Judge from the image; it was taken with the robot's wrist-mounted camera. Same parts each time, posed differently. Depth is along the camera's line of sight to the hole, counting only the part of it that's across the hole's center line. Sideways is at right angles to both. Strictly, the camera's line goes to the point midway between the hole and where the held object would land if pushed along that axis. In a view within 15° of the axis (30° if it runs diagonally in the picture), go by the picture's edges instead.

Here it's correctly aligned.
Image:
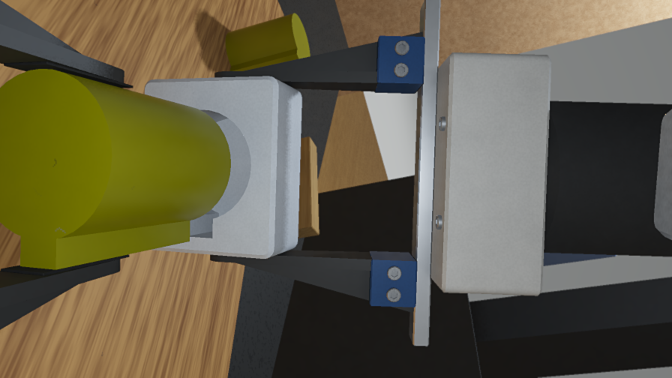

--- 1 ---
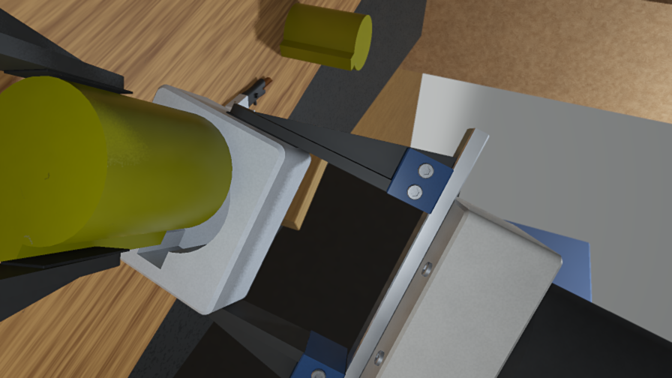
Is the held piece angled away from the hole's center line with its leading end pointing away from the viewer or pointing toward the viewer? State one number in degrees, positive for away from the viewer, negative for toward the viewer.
0.0
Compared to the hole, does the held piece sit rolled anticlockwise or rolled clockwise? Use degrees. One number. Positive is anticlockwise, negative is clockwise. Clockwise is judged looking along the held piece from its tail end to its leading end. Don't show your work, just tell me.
-0.8
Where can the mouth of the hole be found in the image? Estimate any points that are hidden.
(178, 195)
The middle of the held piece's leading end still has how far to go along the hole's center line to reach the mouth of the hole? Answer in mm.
3.4 mm

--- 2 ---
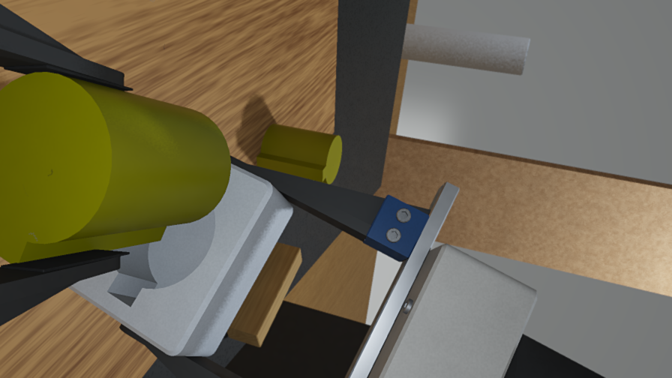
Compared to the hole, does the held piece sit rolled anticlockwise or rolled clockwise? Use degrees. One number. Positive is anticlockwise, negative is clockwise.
-2.6
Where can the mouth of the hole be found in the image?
(161, 230)
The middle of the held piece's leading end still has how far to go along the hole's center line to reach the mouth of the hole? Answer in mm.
10.0 mm

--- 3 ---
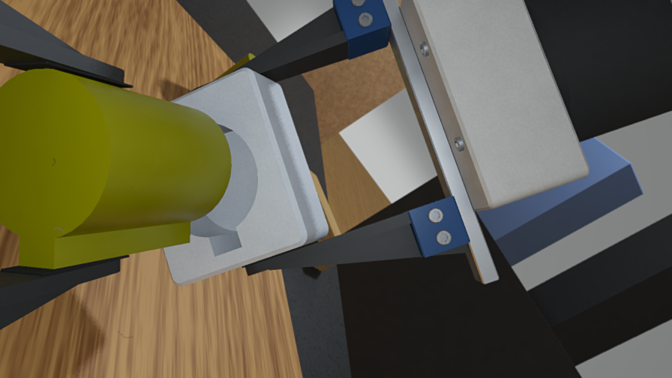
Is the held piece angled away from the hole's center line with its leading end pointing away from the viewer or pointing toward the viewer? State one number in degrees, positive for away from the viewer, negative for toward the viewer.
0.0
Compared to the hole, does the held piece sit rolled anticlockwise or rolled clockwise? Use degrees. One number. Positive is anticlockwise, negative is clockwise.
-21.6
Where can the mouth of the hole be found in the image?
(205, 180)
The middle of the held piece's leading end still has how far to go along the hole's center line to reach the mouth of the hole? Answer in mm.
8.5 mm

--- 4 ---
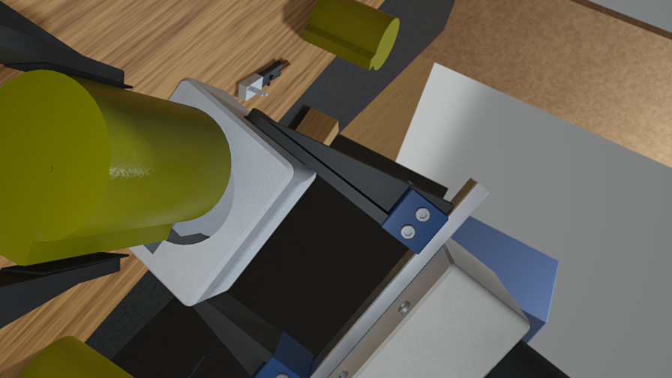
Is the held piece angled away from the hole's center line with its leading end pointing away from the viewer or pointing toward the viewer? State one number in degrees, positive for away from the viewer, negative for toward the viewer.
-0.3
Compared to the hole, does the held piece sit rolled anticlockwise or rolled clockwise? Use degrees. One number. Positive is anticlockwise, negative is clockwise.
17.8
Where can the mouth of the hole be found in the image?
(182, 188)
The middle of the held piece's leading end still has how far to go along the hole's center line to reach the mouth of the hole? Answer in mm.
7.7 mm

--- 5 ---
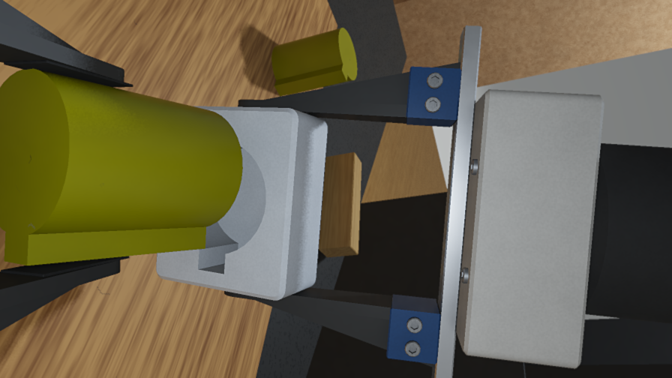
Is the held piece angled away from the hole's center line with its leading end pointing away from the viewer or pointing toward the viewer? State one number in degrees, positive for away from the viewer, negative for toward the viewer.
-8.5
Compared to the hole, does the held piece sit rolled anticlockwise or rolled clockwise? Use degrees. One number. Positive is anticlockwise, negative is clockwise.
3.3
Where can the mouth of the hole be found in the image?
(216, 197)
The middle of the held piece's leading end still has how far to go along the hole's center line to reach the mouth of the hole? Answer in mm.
10.8 mm

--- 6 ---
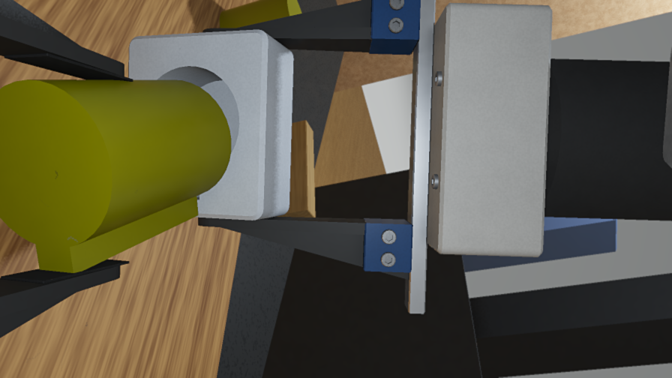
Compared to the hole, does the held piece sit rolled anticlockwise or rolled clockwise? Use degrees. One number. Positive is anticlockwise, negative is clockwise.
0.0
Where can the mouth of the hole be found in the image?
(187, 123)
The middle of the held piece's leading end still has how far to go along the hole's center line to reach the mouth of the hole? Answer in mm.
7.2 mm

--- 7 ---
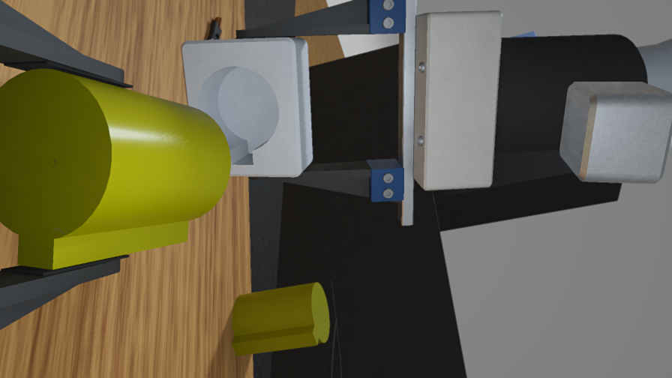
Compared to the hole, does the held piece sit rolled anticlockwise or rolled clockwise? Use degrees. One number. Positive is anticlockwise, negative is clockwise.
-1.9
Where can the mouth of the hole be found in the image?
(237, 110)
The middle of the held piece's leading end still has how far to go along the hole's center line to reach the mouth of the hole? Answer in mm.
69.9 mm
